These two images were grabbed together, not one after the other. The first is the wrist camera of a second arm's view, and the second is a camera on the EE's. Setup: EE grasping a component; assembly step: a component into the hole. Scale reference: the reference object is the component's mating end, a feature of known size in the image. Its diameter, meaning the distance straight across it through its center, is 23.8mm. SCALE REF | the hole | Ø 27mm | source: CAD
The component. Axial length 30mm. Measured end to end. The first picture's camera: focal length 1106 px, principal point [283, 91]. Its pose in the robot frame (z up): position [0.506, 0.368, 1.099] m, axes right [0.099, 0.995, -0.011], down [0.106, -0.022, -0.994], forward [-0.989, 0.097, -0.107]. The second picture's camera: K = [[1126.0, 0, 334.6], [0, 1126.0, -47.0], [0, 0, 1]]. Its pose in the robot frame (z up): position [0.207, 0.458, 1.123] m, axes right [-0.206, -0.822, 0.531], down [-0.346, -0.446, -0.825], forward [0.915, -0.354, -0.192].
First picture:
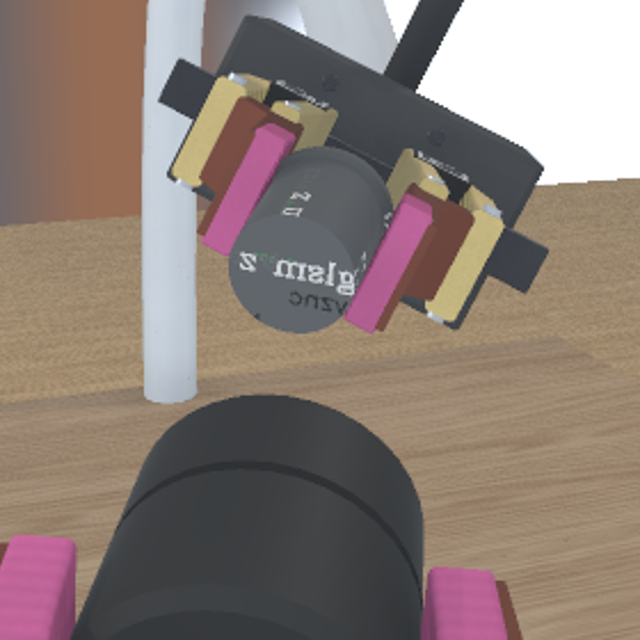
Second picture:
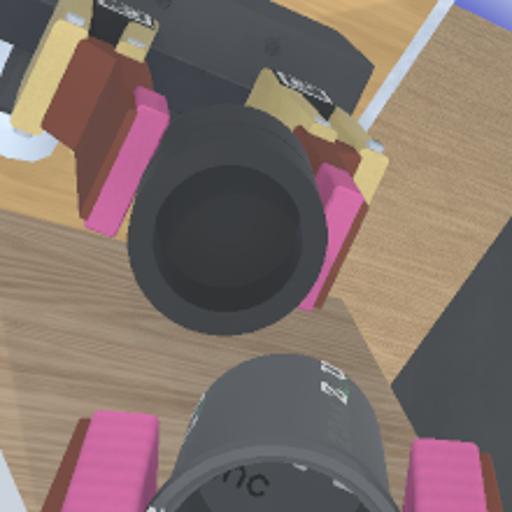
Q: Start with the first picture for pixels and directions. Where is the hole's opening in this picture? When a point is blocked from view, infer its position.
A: [276, 523]
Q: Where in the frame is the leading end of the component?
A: [290, 274]
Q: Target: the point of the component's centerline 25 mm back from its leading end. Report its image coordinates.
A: [321, 219]
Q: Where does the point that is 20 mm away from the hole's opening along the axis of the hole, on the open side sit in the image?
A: [297, 428]
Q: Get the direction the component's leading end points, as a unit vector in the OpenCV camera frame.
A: [-0.25, 0.29, -0.92]
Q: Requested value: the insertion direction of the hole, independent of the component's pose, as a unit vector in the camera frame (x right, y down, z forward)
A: [-0.13, 0.29, -0.95]
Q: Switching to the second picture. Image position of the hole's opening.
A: [228, 239]
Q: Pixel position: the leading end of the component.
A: [283, 451]
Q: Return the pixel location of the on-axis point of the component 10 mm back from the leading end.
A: [280, 491]
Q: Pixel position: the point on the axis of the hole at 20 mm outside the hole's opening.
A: [229, 279]
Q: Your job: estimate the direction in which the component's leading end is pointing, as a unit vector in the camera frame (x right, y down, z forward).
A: [0.00, -0.01, 1.00]
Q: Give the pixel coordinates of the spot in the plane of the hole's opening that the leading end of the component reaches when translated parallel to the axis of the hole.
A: [262, 257]
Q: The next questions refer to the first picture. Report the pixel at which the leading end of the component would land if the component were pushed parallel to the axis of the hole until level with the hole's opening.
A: [220, 519]
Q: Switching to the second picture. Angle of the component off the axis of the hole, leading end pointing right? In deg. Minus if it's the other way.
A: 5
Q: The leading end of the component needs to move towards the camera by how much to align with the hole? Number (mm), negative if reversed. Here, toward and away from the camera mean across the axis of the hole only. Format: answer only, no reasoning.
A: 4.0
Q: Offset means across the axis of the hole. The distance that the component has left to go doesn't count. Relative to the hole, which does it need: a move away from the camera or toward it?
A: toward
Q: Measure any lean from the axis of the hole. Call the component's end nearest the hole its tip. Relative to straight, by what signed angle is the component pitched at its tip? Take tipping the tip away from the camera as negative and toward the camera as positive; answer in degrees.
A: -4°
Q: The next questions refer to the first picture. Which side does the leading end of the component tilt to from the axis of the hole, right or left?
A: left
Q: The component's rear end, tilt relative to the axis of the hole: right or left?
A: right
